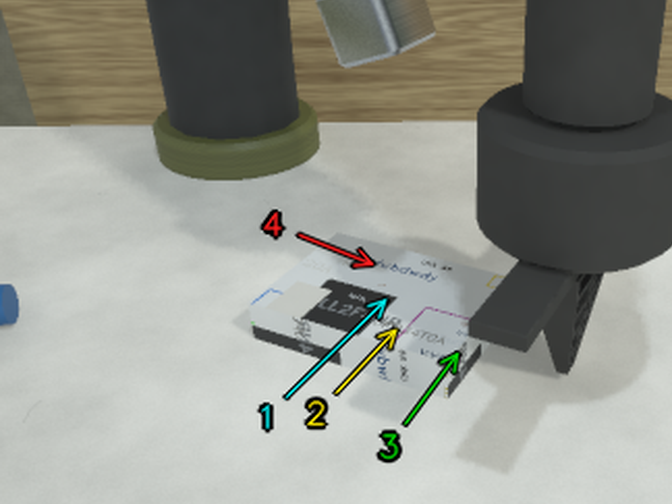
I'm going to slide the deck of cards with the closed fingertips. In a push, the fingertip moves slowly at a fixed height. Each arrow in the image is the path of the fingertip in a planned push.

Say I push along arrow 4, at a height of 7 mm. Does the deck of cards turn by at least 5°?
Yes.

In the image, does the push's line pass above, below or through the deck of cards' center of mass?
Above it

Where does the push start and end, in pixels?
From [299, 234] to [372, 264]
